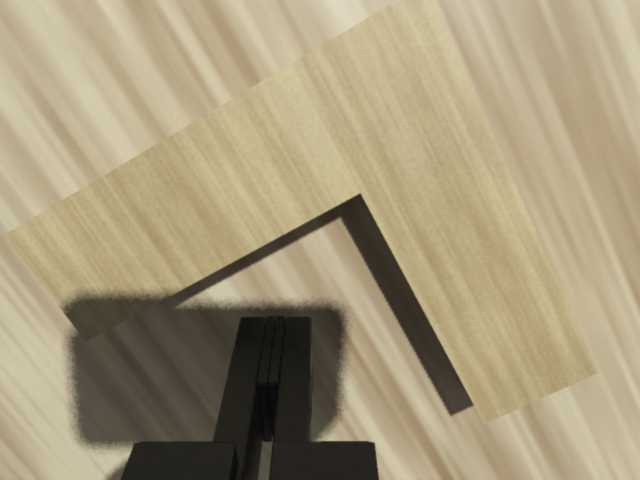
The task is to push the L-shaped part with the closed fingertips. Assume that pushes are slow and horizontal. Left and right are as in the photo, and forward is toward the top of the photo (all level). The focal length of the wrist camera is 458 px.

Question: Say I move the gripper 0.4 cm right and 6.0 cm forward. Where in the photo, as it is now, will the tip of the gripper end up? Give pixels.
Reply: (289, 96)

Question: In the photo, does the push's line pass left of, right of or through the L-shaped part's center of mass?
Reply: Left of it

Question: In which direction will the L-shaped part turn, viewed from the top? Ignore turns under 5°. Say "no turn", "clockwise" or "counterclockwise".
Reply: clockwise
